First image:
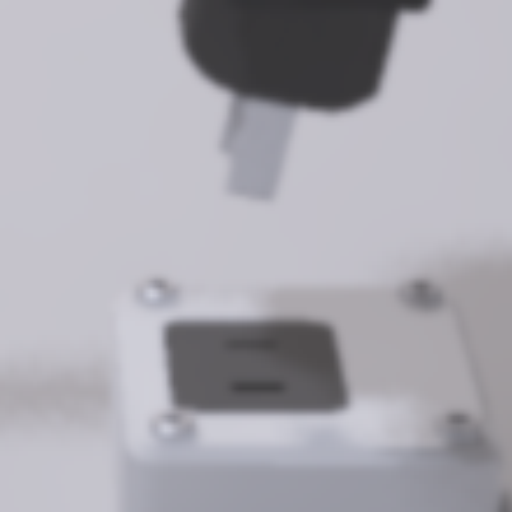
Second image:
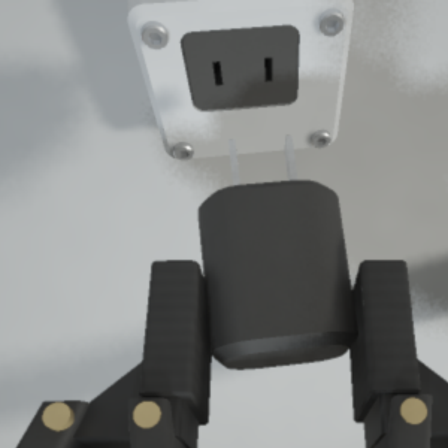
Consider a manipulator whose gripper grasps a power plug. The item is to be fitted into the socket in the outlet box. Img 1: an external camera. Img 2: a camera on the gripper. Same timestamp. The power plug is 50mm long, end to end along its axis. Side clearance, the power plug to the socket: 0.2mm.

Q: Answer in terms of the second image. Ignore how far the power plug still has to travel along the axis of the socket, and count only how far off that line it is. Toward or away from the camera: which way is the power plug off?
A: Toward the camera
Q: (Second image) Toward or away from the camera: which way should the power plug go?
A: Away from the camera
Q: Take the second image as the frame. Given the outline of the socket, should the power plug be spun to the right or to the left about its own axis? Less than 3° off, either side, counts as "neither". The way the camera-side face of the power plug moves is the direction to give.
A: neither
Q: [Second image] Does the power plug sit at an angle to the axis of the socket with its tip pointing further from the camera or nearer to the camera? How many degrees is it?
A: nearer, 11°
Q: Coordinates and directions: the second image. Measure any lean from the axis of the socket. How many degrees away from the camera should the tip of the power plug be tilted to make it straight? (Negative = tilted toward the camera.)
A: 11°
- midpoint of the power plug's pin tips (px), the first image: (245, 176)
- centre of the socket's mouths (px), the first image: (254, 365)
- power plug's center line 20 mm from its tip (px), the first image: (283, 29)
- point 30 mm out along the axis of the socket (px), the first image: (263, 146)
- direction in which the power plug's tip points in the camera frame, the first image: [-0.23, 0.91, 0.35]
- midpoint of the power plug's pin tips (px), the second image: (260, 144)
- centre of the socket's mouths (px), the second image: (243, 71)
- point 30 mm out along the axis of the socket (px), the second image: (256, 167)
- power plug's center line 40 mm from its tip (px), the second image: (280, 313)
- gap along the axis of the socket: 25.4 mm
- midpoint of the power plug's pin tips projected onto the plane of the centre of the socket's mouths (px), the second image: (248, 64)
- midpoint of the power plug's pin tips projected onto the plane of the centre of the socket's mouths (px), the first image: (238, 360)
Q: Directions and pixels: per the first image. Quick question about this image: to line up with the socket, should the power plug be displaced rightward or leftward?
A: It should be displaced rightward.
